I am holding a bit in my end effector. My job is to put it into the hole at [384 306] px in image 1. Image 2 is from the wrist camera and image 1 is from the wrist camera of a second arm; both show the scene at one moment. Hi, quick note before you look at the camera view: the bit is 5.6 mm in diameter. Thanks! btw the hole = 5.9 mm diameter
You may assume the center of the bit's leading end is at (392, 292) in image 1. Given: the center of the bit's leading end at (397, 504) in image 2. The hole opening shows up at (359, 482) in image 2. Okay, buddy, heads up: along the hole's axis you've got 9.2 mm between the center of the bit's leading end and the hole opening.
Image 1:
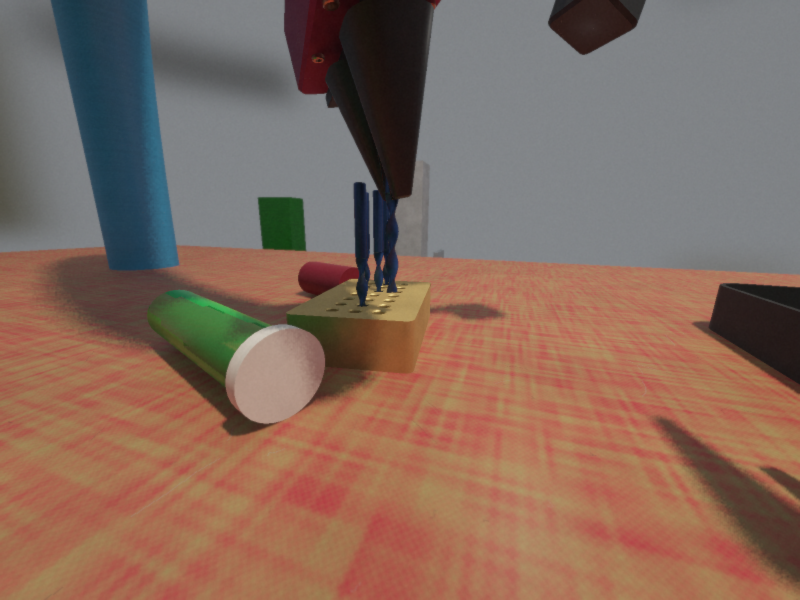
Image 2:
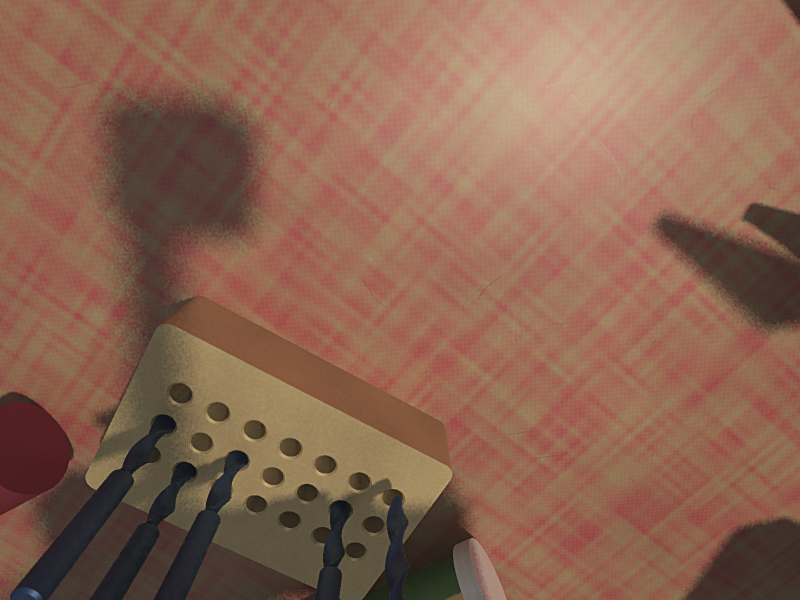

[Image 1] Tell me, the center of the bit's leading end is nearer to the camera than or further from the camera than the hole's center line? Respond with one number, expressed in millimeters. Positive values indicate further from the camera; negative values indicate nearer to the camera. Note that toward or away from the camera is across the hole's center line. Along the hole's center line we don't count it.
-10
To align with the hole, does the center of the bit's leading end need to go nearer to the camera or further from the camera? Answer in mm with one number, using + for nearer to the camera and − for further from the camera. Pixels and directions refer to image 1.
-10
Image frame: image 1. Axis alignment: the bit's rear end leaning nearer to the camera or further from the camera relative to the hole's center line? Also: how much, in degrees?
0.0 degrees
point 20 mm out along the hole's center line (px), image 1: (384, 264)
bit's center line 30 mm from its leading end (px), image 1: (392, 222)
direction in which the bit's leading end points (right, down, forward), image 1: [-0.01, 0.97, 0.23]
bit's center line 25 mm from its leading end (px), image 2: (397, 581)
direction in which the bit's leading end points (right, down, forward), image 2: [0.00, -0.31, 0.95]
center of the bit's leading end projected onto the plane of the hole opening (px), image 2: (397, 482)
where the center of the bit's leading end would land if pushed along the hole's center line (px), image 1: (391, 311)
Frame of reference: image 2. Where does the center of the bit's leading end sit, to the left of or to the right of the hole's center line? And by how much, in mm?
right, 11 mm
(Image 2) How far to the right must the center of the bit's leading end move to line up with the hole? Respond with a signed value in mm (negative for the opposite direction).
-11
